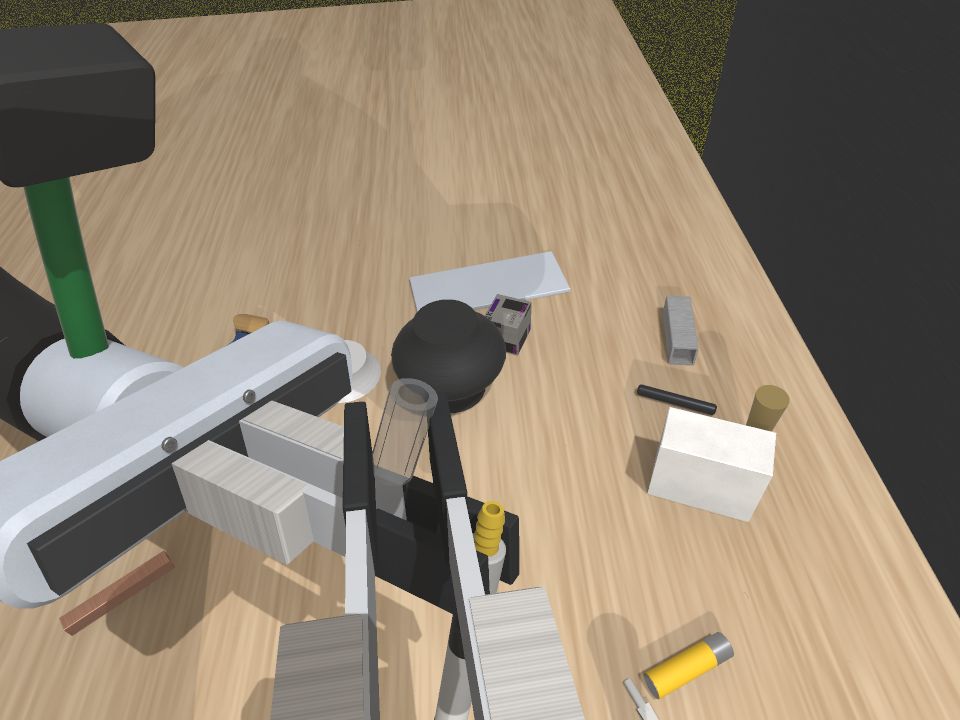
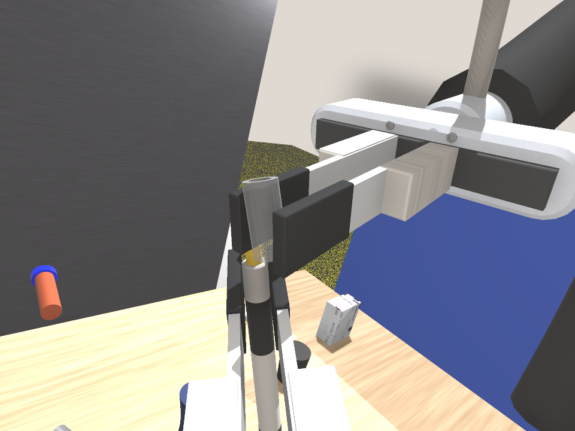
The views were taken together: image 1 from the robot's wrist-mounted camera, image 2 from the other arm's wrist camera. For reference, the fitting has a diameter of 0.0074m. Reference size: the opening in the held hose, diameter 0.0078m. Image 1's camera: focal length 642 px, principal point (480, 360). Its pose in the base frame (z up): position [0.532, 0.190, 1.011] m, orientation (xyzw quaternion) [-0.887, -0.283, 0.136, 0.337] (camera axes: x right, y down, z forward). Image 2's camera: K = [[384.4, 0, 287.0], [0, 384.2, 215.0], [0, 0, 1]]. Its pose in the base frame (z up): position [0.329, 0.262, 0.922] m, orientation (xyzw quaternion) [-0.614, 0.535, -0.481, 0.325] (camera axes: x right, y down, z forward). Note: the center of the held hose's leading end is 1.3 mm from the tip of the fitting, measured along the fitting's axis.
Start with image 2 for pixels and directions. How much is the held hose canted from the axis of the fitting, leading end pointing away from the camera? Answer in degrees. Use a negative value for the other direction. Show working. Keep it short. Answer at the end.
Leading end at (271, 256)
20 mm back along its center line: (263, 200)
If it were straight, that would be at (267, 202)
The difference has a component of 2.7 px away from the camera
At about 0.92 px/mm, that's 2.7 / 0.92 = 2.9 mm
Its back end leans asin(2.9 / 20) = 8° that way, so its leading end points toward the camera
=> -8

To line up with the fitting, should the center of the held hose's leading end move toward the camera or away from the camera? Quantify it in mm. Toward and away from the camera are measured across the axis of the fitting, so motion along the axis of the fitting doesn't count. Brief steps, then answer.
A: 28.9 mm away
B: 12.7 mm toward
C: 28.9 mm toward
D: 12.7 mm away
Image 2: leading end at (271, 256), fitting at (251, 230)
Image 1: leading end at (391, 469), fitting at (493, 509)
Let g be the gap along the axis, d the offset away from image 2's camera, and s the offset to the right in image 2
s ≈ 6.7 mm
In image 2 it looks -9.7 mm out along the axis: 0.93 g + 0.38 d - 0.01 s = -9.7
In image 1 it looks -29.2 mm across the axis (right is positive): 0.92 d - 0.39 s = -29.2
Solving: g = 1.5 mm, d = -28.9 mm
=> A

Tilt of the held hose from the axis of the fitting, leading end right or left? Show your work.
Leading end at (271, 256)
20 mm back along its center line: (263, 200)
If it were straight, that would be at (267, 202)
The difference has a component of 3.7 px left
At about 2.99 px/mm, that's 3.7 / 2.99 = 1.2 mm
Its back end leans asin(1.2 / 20) = 3° that way, so its leading end points right
=> right

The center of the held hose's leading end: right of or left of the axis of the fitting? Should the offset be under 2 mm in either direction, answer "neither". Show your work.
Leading end at (271, 256), fitting at (251, 230)
Gap along the axis ≈ 1.3 mm
Pushed straight on, it lands at (271, 260)
Its miss has a component of 17.4 px right
Scale that way ≈ 2.61 px/mm
Offset = 17.4 / 2.61 = 6.7 mm
=> right
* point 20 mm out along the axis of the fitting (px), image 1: (504, 452)
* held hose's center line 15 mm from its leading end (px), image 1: (403, 429)
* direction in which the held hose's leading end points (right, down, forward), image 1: [-0.28, 0.79, 0.55]
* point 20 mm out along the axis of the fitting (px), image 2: (247, 184)
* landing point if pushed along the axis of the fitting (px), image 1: (390, 473)

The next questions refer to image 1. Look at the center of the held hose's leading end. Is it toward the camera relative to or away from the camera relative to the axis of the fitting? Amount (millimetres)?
8.4 mm away
